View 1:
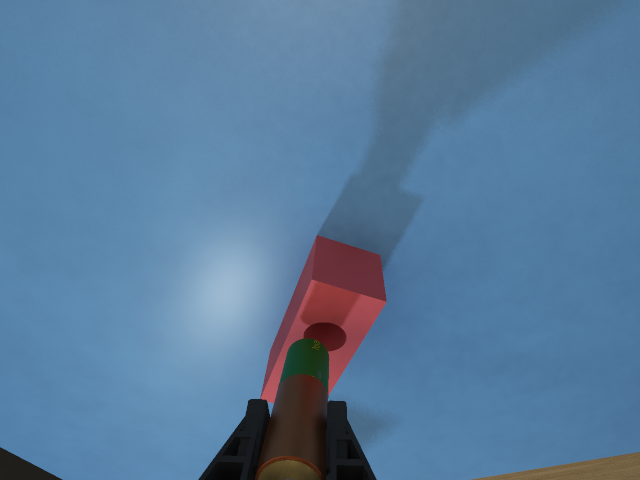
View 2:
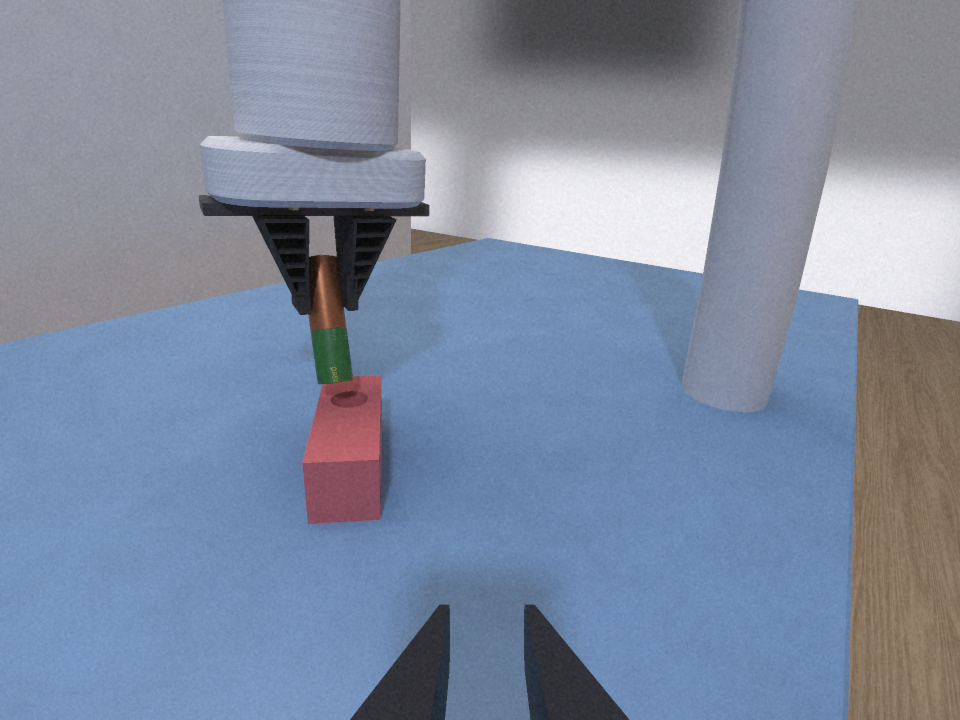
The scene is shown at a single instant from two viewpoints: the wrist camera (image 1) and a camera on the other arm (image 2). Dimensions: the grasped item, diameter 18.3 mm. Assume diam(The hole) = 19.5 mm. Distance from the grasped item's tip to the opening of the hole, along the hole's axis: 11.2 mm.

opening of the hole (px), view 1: (324, 337)
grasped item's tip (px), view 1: (307, 357)
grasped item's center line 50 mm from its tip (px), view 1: (295, 444)
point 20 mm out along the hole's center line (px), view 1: (322, 375)
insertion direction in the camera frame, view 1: [0.06, -0.57, 0.82]
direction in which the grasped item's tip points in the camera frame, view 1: [0.04, -0.20, 0.98]
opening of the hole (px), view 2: (349, 399)
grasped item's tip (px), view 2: (335, 382)
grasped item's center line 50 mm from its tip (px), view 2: (323, 287)
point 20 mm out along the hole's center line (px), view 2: (347, 364)
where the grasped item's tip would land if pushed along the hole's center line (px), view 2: (336, 401)
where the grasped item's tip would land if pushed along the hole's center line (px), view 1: (309, 337)
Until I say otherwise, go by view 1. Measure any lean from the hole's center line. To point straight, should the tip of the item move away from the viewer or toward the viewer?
toward
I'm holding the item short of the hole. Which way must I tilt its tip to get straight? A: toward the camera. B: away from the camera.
A
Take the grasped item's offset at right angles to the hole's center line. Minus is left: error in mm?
-6.8 mm
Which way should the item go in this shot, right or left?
It should go right.
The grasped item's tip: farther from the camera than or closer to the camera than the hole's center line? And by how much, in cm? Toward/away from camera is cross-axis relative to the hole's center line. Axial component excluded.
farther, 0.07 cm
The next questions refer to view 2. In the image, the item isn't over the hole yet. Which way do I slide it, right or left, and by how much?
Right, 6.5 mm
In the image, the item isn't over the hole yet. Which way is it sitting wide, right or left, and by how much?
Left, 6.5 mm
